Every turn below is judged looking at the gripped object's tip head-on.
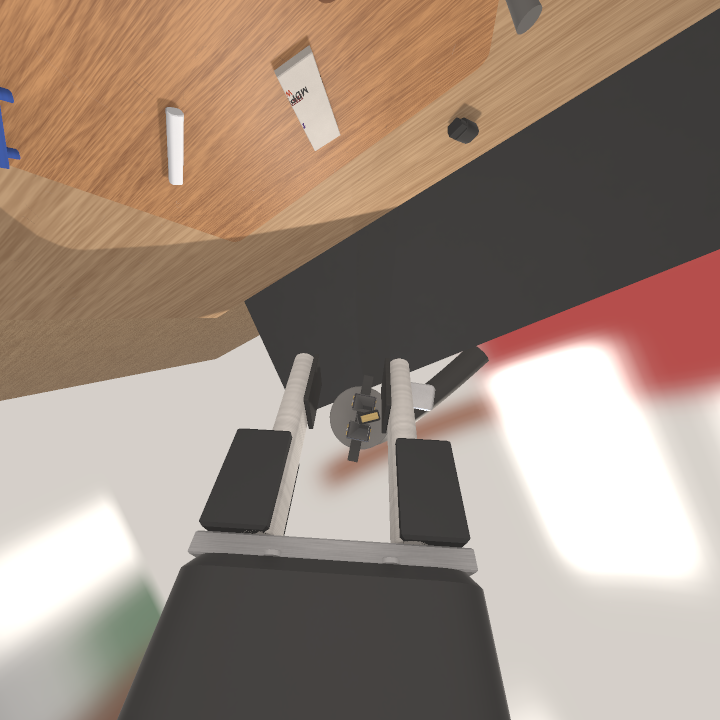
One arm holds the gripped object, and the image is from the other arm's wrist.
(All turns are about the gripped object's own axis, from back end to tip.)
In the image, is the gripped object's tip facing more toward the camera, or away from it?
toward
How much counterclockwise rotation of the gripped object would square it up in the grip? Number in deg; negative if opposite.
-25
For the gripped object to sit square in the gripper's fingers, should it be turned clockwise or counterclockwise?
clockwise
